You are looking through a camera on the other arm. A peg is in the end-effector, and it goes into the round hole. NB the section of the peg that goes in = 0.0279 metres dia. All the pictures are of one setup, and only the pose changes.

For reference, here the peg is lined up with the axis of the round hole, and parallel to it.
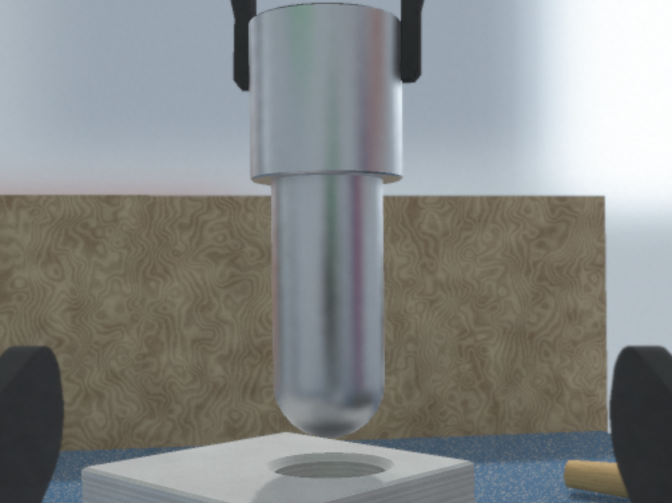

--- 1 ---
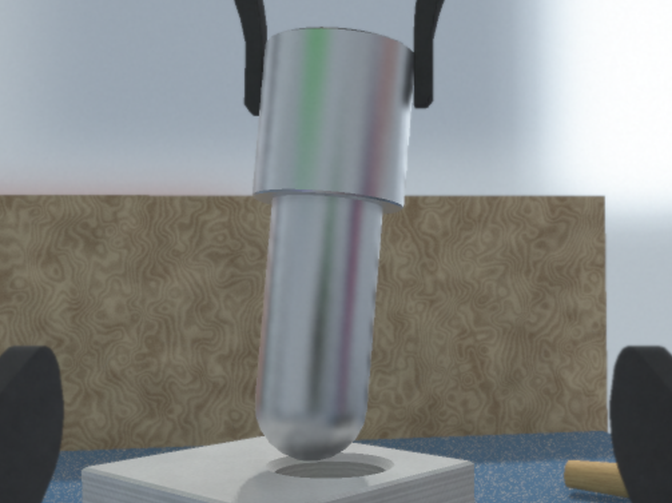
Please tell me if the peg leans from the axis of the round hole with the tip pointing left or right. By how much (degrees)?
Left, 5°
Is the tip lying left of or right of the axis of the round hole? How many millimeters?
Left, 5.9 mm
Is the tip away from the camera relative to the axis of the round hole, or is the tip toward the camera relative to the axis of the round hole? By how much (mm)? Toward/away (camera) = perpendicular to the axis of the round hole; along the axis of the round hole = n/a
Toward, 2.1 mm

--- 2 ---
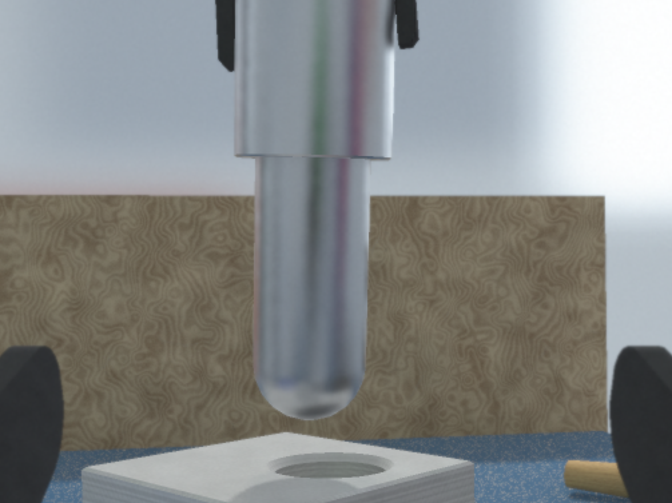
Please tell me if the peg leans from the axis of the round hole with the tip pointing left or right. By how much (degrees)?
Left, 2°
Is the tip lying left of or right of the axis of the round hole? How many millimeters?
Left, 5.2 mm
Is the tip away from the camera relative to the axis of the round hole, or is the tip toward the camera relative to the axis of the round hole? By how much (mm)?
Toward, 1.0 mm

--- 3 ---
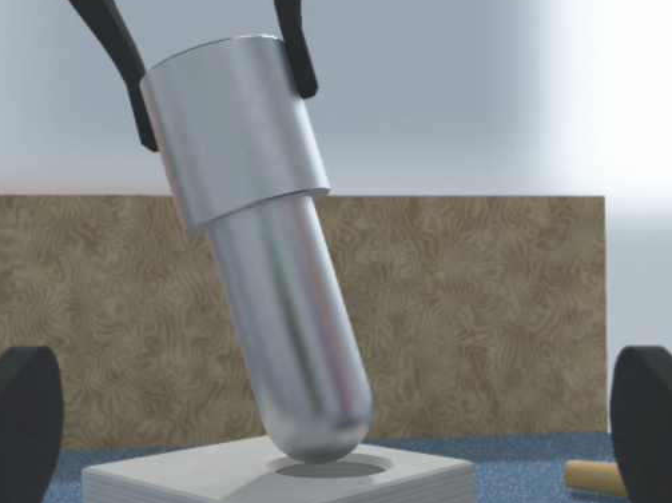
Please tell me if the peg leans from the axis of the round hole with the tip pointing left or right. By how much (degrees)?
Right, 16°
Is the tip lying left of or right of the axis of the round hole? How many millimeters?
Right, 0.8 mm
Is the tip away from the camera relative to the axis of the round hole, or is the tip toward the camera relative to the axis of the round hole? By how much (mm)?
Toward, 2.7 mm

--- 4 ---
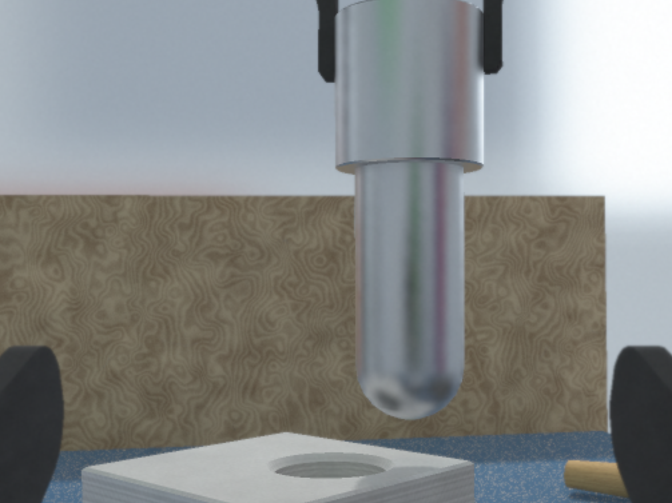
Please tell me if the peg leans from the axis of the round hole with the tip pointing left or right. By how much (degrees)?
0°
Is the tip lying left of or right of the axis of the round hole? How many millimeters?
Right, 20.3 mm
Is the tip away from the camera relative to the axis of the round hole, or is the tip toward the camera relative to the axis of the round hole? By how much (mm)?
Away, 6.9 mm

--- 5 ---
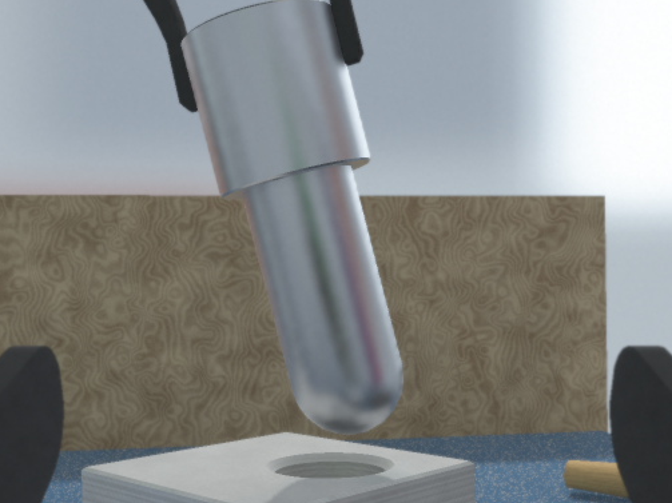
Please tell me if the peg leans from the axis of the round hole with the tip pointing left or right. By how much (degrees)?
Right, 14°
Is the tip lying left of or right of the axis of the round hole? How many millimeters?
Right, 7.8 mm
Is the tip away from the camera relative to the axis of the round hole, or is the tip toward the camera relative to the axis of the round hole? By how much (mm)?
Toward, 2.2 mm

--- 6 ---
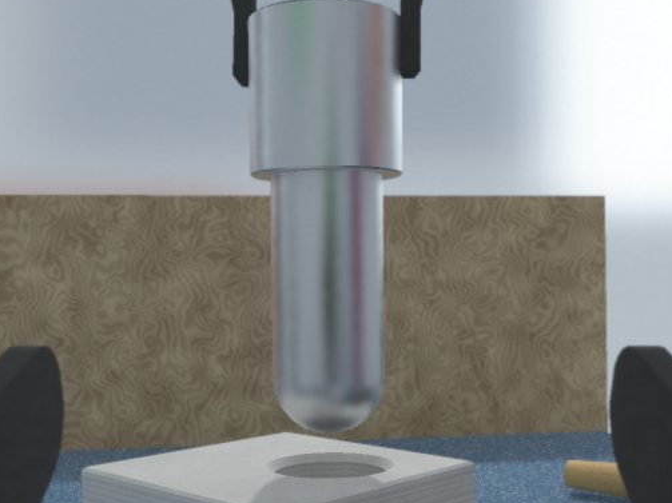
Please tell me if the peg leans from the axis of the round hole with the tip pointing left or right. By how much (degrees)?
0°
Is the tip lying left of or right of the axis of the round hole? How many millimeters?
Left, 0.1 mm
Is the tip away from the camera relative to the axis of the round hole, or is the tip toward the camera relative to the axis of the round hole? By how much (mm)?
0.0 mm

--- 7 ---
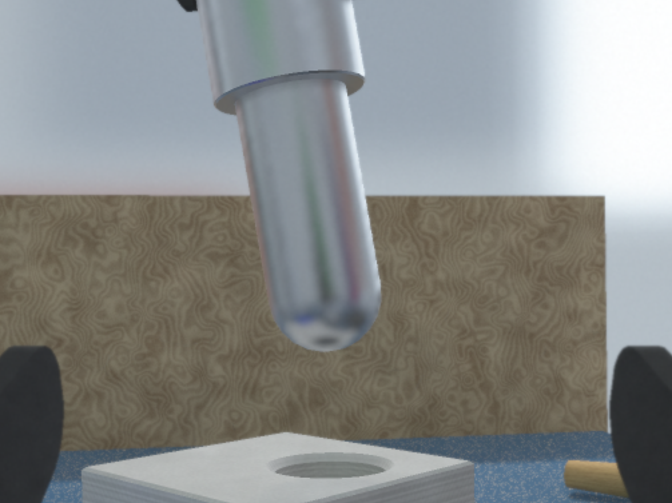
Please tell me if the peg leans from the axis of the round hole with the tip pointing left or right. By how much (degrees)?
Right, 9°
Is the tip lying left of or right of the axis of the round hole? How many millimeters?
Right, 1.4 mm
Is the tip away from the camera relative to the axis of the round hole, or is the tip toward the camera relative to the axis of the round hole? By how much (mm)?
Toward, 4.3 mm
